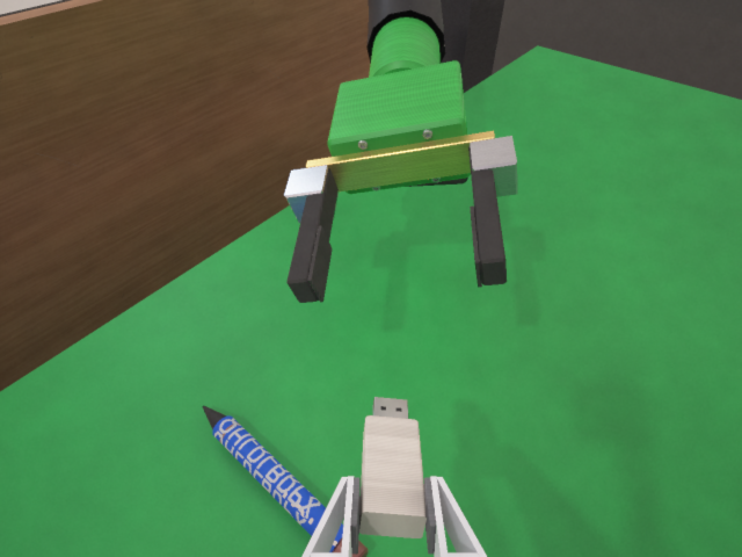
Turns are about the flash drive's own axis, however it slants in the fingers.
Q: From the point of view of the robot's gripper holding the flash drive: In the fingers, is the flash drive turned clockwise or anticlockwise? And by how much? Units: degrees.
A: clockwise, 7°
